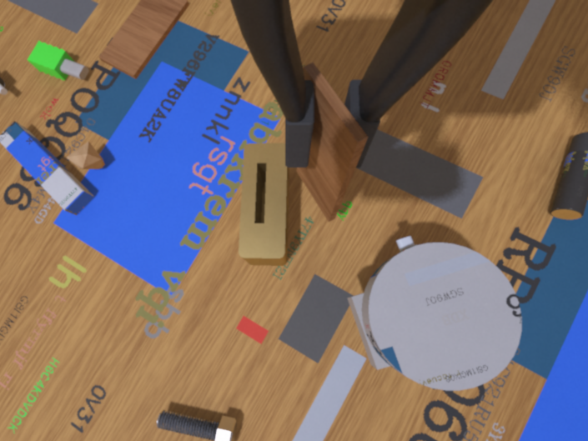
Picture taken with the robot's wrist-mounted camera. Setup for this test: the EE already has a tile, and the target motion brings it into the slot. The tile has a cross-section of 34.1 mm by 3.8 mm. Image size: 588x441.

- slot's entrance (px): (260, 192)
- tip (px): (315, 194)
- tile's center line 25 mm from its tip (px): (319, 171)
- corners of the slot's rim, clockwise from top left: (257, 163), (266, 162), (264, 223), (254, 223)
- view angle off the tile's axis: 26°
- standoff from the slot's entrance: 3.5 mm
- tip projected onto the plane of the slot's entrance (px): (314, 197)
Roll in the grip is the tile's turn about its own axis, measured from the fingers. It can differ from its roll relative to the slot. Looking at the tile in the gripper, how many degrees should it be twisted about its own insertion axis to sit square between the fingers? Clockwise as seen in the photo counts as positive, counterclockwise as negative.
30°
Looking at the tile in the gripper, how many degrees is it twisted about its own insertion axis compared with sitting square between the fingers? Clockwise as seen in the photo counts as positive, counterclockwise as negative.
-30°
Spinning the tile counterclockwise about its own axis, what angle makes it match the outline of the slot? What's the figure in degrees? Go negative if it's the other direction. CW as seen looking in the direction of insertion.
-30
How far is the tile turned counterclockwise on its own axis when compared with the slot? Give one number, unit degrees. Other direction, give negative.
30
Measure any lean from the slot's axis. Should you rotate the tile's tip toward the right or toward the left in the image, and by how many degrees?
Toward the right, 3°
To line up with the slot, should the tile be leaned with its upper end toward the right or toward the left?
Its upper end should be leaned toward the left.
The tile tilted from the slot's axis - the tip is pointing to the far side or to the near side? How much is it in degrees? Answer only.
5° to the near side
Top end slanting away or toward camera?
away
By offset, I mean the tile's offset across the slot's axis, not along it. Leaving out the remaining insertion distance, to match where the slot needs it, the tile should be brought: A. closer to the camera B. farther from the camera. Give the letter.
B
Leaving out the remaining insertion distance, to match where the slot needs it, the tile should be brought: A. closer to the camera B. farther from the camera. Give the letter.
B
